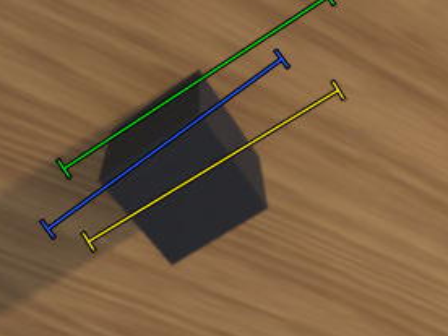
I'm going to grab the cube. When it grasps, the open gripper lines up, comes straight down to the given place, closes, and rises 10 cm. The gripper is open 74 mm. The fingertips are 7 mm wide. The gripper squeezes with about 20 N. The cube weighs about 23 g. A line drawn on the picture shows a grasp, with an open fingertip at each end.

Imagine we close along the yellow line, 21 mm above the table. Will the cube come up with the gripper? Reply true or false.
true
